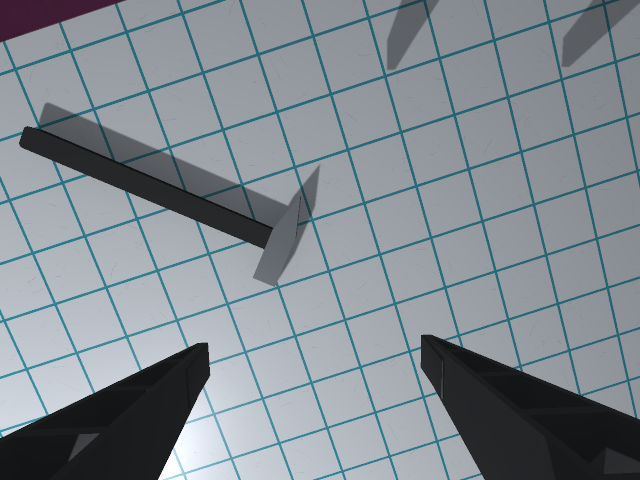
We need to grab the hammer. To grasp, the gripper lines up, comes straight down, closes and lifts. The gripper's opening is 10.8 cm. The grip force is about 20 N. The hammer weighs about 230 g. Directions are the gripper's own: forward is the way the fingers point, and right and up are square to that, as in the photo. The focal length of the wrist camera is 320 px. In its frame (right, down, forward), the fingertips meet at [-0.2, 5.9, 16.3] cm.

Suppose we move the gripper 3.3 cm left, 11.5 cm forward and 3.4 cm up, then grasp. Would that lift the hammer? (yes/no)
yes

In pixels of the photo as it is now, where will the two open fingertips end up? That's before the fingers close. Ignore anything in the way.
[210, 256] and [337, 253]

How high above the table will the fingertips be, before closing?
1.4 cm

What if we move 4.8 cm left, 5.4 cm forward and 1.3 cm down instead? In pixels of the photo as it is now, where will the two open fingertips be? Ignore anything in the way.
[165, 341] and [324, 335]

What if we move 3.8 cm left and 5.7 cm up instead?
[121, 250] and [344, 244]

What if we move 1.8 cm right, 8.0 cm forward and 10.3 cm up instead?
[261, 168] and [409, 165]

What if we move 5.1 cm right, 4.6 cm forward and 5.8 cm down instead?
[313, 405] and [471, 398]
